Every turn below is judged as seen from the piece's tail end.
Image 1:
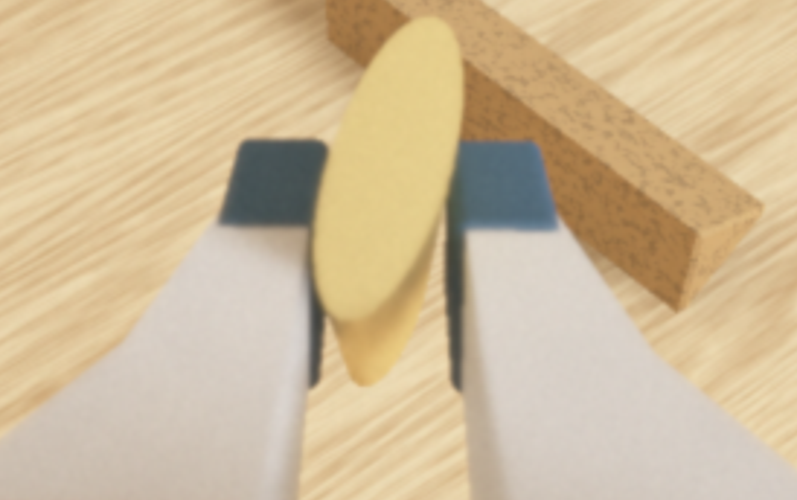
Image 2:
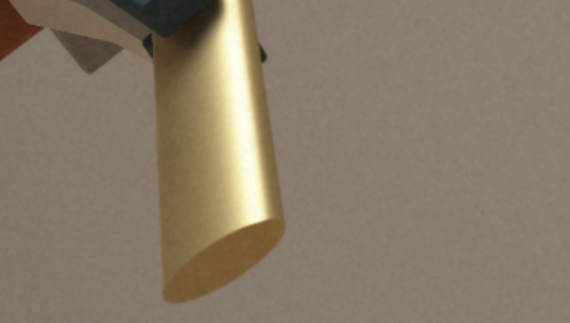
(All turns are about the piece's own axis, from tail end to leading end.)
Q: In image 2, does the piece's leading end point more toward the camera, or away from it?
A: toward
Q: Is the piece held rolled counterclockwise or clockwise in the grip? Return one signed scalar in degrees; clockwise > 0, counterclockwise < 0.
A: +16
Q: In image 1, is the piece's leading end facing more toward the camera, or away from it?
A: away
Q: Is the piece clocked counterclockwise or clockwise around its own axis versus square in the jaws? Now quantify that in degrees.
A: 16° clockwise
